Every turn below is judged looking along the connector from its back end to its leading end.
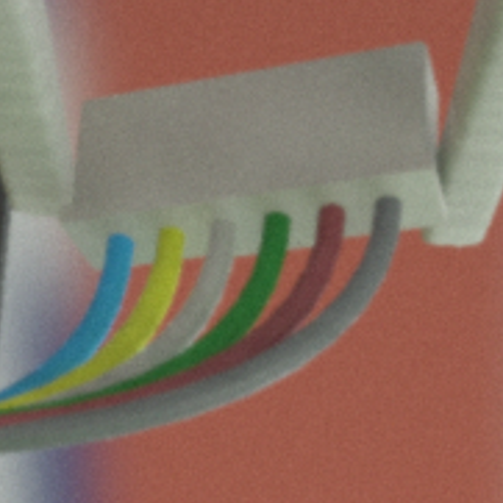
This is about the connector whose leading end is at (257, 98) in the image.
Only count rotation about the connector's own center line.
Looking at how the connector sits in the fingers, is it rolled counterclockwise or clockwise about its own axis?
Counterclockwise
